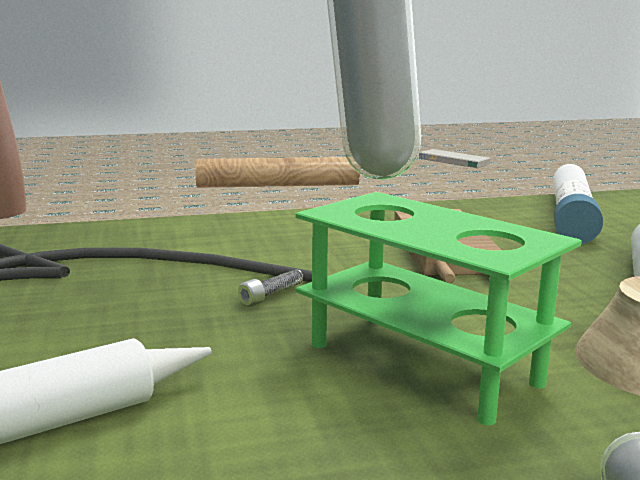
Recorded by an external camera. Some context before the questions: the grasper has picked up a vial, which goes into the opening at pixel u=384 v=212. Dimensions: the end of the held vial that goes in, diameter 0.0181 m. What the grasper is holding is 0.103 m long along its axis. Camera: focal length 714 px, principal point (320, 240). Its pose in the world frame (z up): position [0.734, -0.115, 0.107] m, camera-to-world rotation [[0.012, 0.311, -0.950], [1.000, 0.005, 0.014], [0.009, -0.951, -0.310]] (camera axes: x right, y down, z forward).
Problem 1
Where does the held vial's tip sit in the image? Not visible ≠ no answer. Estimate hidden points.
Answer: (384, 177)
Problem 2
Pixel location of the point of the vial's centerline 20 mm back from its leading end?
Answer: (377, 91)
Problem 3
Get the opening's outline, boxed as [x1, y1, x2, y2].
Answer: [354, 204, 414, 220]
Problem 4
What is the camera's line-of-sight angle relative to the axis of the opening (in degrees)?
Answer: 74
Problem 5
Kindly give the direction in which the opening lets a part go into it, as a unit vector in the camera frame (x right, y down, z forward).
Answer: [-0.01, 0.95, 0.31]
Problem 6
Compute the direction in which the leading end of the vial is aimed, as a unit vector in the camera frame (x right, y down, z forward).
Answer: [0.12, 0.95, 0.31]
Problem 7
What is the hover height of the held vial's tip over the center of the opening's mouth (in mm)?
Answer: 23.8
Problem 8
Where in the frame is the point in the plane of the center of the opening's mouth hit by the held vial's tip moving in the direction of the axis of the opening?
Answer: (381, 273)
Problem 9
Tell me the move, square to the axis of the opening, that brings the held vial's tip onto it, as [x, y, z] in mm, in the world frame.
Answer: [-54.2, 6.0, 0.0]
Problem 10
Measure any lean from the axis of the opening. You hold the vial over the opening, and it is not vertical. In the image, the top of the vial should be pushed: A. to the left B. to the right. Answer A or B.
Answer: B
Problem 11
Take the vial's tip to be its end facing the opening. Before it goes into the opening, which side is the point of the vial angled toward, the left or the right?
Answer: It's angled toward the right.
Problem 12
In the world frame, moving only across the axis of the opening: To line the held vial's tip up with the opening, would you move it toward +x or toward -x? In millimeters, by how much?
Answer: 54.2 mm -x
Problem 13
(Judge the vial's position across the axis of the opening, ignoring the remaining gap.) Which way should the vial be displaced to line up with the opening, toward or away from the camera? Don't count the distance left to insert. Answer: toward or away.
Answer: away
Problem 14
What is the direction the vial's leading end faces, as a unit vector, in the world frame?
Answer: [0.00, 0.12, -0.99]
